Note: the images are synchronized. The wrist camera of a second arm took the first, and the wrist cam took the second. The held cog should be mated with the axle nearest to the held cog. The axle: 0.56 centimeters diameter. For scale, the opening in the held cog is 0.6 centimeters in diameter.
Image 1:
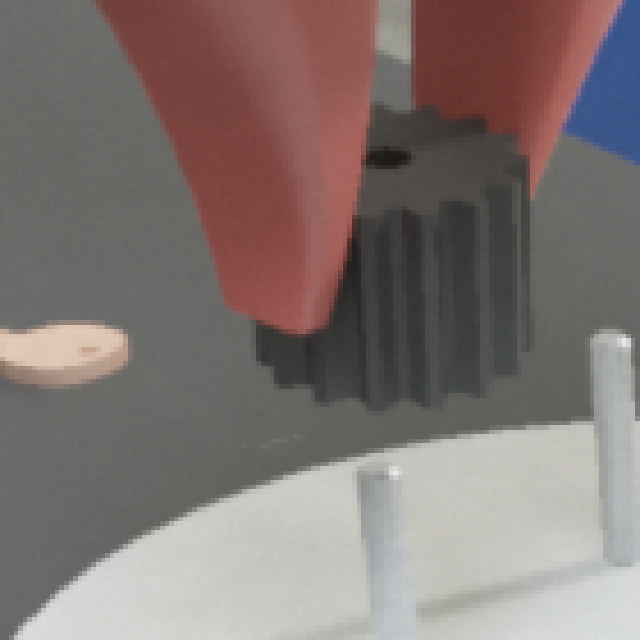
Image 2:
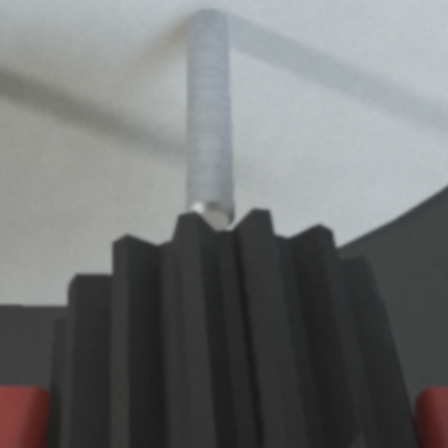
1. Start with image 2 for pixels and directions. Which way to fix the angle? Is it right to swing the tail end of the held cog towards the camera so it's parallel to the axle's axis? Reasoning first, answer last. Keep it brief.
If it were straight, the held cog would be seen about 58° from end-on
It's seen about 51° from end-on
Its tail end leans 58 - 51 = 7° towards the camera, so its leading end points away from the camera
=> no

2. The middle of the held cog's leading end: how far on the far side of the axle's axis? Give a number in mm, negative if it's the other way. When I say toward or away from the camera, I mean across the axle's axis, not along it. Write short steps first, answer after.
Image 2: leading end at [220, 327], axle at [210, 222]
Image 1: leading end at [394, 347], axle at [377, 466]
Let g be the gap along the axis, d the offset away from image 2's camera, and s the offset to the right in image 2
s ≈ 0.9 mm
In image 2 it looks 9.9 mm out along the axis: 0.8 g + 0.6 d = 9.9
In image 1 it looks 3.6 mm across the axis (right is positive): -0.78 d - 0.63 s = 3.6
Solving: g = 16.4 mm, d = -5.3 mm
=> -5.3

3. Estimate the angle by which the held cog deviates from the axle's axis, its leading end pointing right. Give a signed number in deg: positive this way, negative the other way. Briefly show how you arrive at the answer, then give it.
Leading end at [220, 327]
10 mm back along its center line: [229, 418]
If it were straight, that would be at [223, 426]
The difference has a component of 6.9 px right
At about 11.12 px/mm, that's 6.9 / 11.12 = 0.6 mm
Its tail end leans asin(0.6 / 10) = 3° that way, so its leading end points left
=> -3

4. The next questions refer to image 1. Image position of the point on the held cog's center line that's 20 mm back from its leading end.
[387, 188]

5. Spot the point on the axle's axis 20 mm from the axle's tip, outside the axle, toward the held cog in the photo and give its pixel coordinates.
[359, 309]

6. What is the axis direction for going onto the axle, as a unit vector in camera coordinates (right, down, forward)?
[0.03, 0.87, 0.49]

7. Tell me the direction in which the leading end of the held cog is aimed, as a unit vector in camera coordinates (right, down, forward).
[-0.05, 0.81, 0.58]

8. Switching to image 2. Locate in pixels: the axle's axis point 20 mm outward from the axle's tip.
[212, 390]

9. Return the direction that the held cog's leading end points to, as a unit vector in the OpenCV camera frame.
[-0.11, -0.52, 0.84]

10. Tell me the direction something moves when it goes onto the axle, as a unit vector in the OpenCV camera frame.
[-0.05, -0.63, 0.78]

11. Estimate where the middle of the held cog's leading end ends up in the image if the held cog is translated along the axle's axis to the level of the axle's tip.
[218, 191]

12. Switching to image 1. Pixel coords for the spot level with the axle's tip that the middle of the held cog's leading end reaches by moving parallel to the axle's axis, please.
[408, 476]
